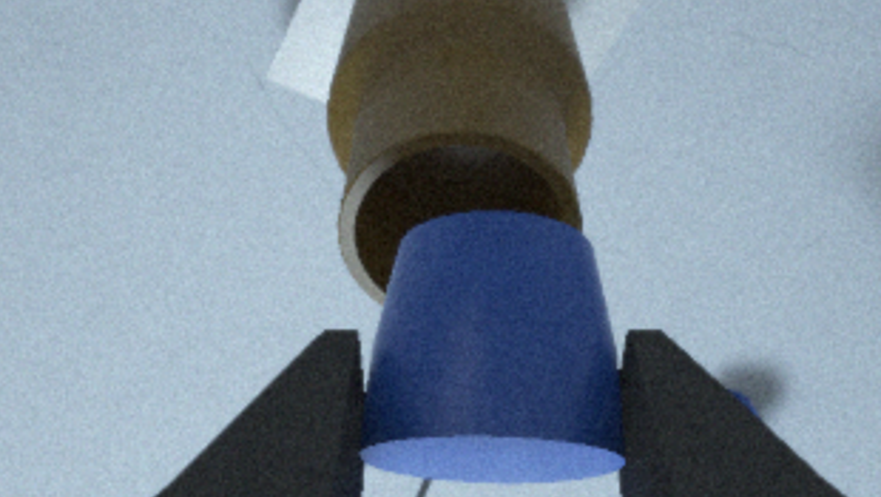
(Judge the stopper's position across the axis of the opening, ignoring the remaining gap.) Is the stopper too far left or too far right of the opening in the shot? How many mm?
Right, 5 mm

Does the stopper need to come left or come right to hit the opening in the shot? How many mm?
Left, 5 mm

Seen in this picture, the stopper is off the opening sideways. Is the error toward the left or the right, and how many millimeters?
Toward the right, 5 mm

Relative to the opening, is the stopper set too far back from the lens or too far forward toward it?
Too far forward toward the lens, 7 mm.

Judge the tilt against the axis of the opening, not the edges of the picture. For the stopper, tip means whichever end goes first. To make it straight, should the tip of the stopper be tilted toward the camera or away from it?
The tip should be tilted 30° away from the camera.

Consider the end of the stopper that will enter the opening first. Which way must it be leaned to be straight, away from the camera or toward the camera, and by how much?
Away from the camera, 30°

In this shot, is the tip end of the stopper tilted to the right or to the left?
It's tilted to the right.

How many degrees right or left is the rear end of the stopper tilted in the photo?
3° left.
